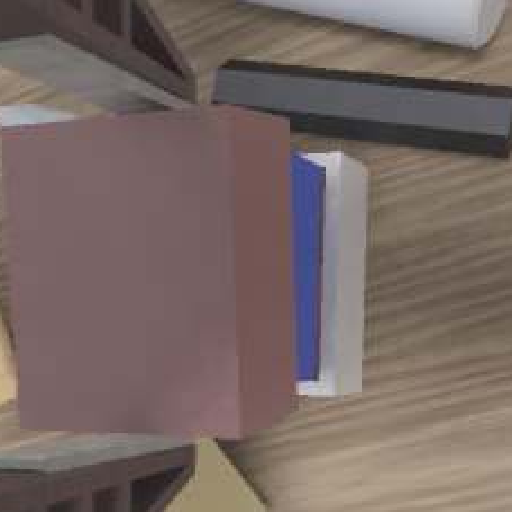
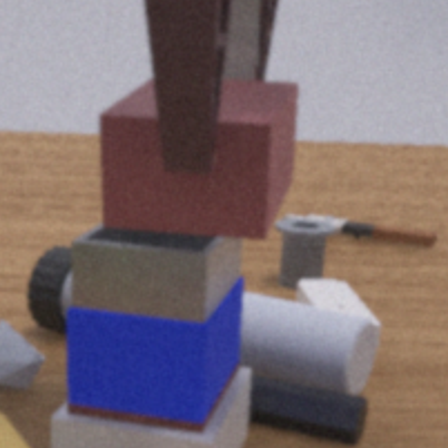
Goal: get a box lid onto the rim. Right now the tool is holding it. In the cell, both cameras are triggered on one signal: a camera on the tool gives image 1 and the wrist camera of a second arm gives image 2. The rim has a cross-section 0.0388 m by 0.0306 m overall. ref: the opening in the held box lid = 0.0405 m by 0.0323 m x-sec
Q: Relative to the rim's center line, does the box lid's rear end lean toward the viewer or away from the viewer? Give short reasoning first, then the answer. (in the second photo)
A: If it were straight, the box lid would be seen about 78° from end-on
It's seen about 72° from end-on
Its rear end leans 78 - 72 = 6° toward the viewer, so its leading end points away from the viewer
So: Toward
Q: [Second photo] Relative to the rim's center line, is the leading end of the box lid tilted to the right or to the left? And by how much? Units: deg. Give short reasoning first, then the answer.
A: Leading end at [204, 202]
10 mm back along its center line: [205, 159]
If it were straight, that would be at [206, 158]
The difference has a component of 1.5 px to the left
At about 4.53 px/mm, that's 1.5 / 4.53 = 0.3 mm
Its rear end leans asin(0.3 / 10) = 2° that way, so its leading end points to the right
So: Right, 2°
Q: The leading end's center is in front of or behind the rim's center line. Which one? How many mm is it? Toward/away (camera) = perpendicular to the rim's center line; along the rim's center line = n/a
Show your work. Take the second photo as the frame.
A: The second photo: leading end at [204, 202], rim at [163, 228]
The first photo: leading end at [189, 269], rim at [152, 259]
Let g be the gap along the axis, d the offset away from the second photo's camera, and s the offset to the right in the second photo
s ≈ 9.2 mm
In the second photo it looks 6.1 mm out along the axis: 0.97 g + 0.23 d - 0.01 s = 6.1
In the first photo it looks 0.6 mm across the axis (down is positive): -0.92 d - 0.39 s = 0.6
Solving: g = 7.5 mm, d = -4.6 mm
So: In front, 4.6 mm
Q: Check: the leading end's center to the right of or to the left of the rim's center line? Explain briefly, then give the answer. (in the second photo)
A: Leading end at [204, 202], rim at [163, 228]
Gap along the axis ≈ 7.4 mm
Pushed straight on, it lands at [203, 234]
Its miss has a component of 40.0 px to the right
Scale that way ≈ 4.33 px/mm
Offset = 40.0 / 4.33 = 9.2 mm
So: Right
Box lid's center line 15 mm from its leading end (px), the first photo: [144, 274]
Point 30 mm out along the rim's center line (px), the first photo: [56, 243]
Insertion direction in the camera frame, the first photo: [0.42, -0.02, 0.91]
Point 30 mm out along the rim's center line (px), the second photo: [167, 95]
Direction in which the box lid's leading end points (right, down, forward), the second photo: [0.00, 0.89, 0.46]
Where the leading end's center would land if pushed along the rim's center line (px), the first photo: [208, 272]
